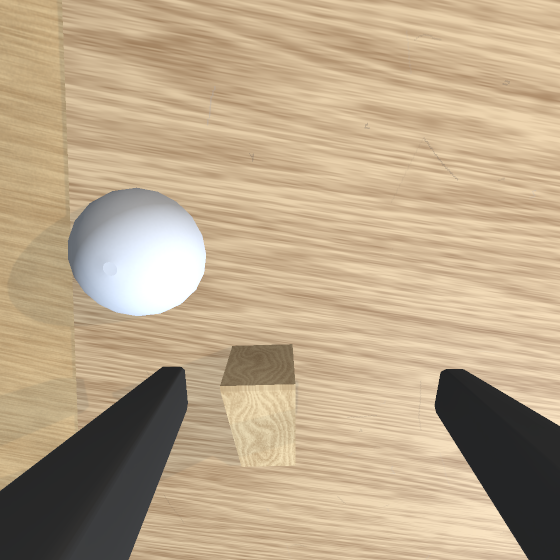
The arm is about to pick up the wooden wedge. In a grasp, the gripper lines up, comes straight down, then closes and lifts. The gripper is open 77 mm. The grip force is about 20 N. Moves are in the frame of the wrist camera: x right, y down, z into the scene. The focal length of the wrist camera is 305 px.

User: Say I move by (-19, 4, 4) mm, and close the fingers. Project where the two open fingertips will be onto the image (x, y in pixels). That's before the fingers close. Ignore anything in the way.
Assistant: (130, 395) and (370, 397)

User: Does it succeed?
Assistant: Yes

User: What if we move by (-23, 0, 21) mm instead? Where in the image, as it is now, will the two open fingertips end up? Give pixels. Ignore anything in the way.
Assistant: (143, 366) and (347, 368)

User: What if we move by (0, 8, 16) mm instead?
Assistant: (200, 392) and (414, 394)

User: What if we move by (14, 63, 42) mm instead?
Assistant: (246, 494) and (418, 496)
